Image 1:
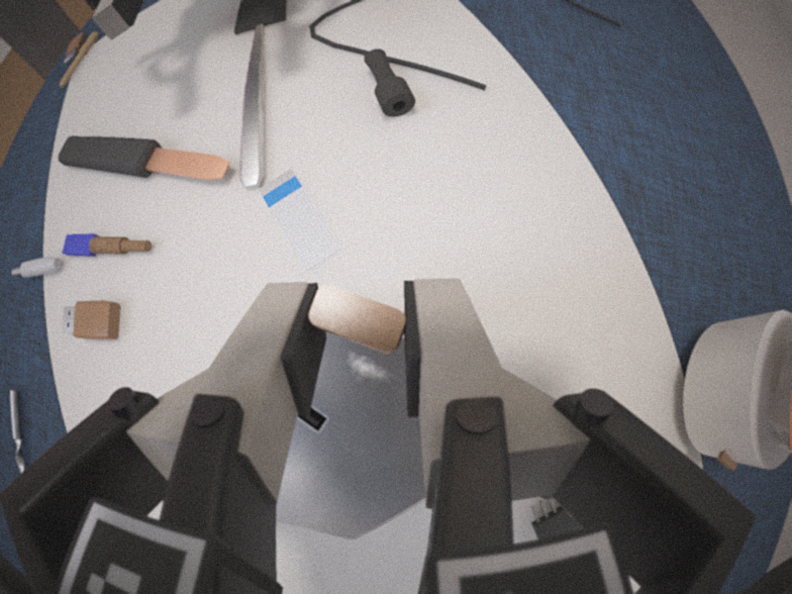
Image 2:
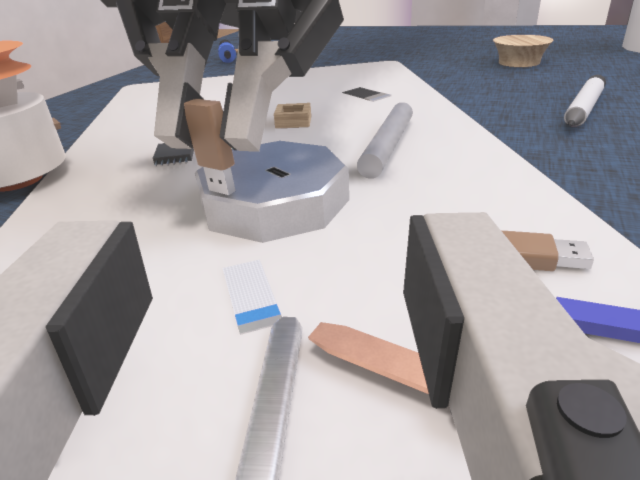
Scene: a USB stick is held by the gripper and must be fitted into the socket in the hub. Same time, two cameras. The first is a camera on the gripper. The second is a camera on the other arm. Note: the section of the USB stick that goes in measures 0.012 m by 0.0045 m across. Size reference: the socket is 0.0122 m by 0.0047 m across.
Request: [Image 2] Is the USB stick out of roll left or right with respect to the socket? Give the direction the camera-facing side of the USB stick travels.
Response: right
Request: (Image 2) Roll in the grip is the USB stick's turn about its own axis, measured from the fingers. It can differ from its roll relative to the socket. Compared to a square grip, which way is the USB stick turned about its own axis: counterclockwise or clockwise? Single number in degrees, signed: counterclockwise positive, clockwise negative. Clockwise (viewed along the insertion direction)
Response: -21
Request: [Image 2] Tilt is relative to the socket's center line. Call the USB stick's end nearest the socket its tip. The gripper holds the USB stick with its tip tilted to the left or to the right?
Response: The tip is tilted to the right.
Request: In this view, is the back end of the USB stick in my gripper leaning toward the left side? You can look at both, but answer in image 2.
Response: Yes
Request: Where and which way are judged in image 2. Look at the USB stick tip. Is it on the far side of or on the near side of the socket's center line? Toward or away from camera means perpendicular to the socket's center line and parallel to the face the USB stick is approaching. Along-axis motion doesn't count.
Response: near side
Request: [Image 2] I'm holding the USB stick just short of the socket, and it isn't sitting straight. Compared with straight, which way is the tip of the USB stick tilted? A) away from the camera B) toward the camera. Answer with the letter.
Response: B
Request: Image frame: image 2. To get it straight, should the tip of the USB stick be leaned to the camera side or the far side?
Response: Lean it 2° to the far side.
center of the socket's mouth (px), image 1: (304, 412)
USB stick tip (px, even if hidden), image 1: (366, 332)
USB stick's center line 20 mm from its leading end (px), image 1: (362, 326)
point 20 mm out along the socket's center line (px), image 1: (281, 425)
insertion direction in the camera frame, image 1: [0.01, 0.18, 0.98]
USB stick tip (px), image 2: (222, 191)
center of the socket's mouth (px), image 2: (277, 172)
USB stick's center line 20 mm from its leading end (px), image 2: (212, 146)
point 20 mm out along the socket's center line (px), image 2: (272, 130)
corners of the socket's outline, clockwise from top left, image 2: (265, 170), (273, 167), (290, 174), (281, 177)
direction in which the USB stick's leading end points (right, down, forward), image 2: [0.10, 0.85, 0.52]
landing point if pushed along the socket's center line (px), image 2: (222, 191)
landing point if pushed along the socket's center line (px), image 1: (367, 332)
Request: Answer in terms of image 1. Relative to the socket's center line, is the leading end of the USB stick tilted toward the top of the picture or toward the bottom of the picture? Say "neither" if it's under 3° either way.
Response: neither
